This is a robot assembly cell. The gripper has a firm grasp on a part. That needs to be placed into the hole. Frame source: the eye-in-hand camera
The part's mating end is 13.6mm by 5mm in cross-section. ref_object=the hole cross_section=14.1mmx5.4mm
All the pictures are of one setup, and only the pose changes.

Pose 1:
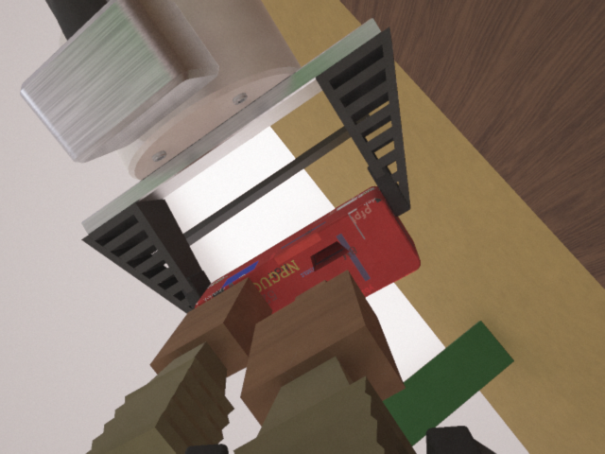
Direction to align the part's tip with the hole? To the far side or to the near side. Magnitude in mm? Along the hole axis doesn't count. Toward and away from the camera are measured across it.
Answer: near side, 4.5 mm

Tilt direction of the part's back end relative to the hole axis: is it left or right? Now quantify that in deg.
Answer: right, 6°

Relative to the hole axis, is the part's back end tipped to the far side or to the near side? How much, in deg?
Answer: near side, 5°
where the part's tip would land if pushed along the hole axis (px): (320, 266)
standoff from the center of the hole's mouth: 22.1 mm

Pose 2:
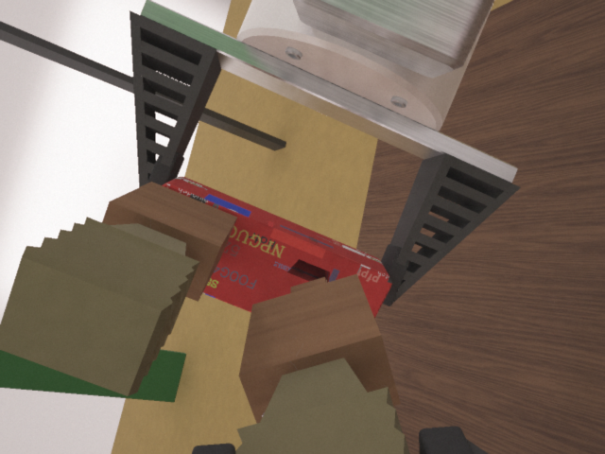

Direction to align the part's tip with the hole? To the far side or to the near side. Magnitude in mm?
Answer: near side, 1.4 mm

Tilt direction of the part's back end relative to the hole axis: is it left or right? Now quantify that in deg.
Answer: right, 1°

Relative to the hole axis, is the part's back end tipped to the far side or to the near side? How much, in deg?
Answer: far side, 1°
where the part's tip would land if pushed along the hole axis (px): (309, 277)
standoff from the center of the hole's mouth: 10.2 mm

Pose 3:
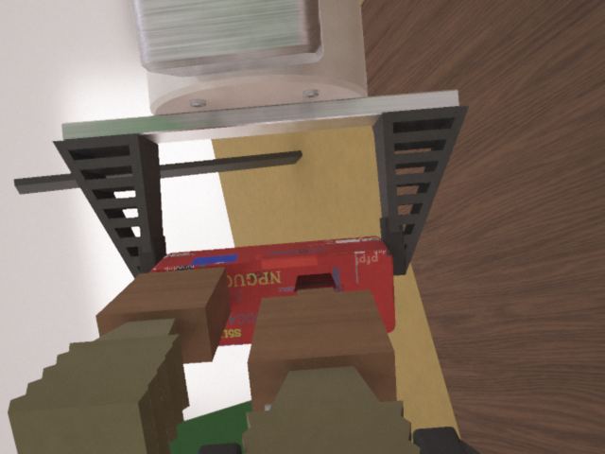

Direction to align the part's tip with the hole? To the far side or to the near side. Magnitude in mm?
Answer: 0.0 mm

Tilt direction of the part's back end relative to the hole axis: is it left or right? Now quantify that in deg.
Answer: 0°

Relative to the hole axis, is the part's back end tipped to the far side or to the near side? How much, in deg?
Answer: 0°
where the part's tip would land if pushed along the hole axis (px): (314, 282)
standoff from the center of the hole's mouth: 12.1 mm

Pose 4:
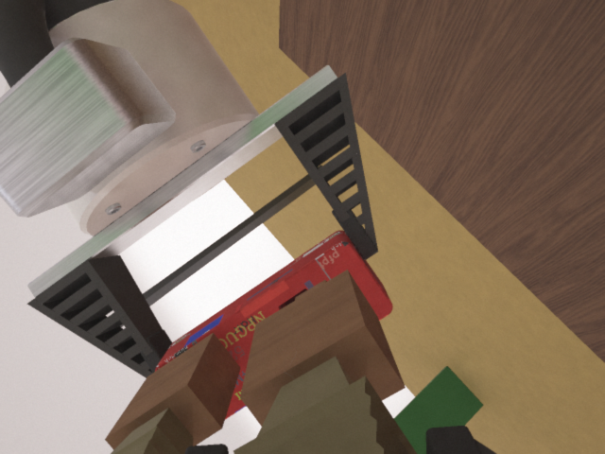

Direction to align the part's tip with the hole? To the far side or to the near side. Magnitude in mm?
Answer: far side, 7.0 mm

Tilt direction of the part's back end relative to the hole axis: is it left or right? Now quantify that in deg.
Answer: right, 1°

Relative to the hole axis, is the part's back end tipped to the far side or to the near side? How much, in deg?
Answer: far side, 2°
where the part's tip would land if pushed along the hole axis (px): (314, 283)
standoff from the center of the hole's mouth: 10.9 mm

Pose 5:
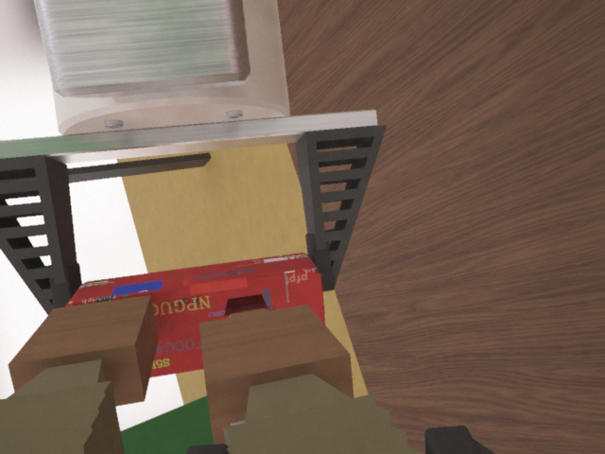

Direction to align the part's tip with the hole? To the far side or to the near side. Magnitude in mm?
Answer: 0.0 mm

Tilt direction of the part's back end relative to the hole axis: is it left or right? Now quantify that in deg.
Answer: right, 4°

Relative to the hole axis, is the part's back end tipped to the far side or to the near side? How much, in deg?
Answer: near side, 4°
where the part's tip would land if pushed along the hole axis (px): (245, 304)
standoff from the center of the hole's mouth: 11.2 mm

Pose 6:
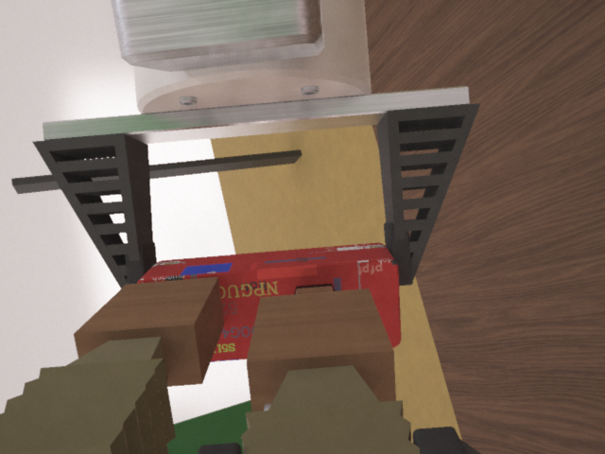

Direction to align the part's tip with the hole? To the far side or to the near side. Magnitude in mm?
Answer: 0.0 mm

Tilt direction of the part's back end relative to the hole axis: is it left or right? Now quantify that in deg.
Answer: 0°

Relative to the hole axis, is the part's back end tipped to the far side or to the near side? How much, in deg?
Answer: 0°
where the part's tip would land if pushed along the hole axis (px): (314, 293)
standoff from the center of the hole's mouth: 1.3 mm

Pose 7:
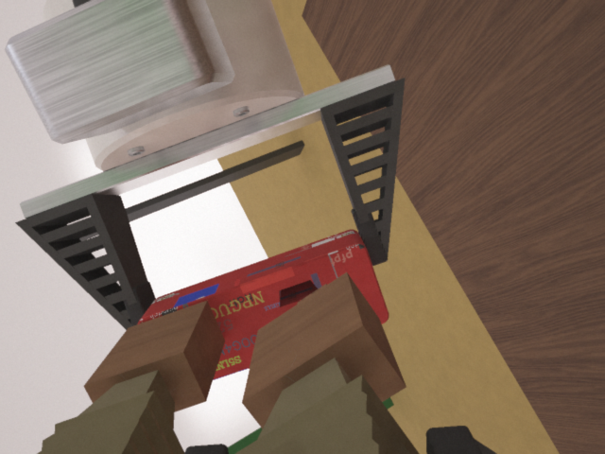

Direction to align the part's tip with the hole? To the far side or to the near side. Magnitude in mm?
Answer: far side, 1.9 mm

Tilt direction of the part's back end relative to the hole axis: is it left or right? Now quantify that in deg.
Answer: left, 1°

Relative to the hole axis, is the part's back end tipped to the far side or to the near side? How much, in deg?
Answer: near side, 2°
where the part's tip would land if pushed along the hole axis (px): (315, 286)
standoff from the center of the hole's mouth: 10.7 mm
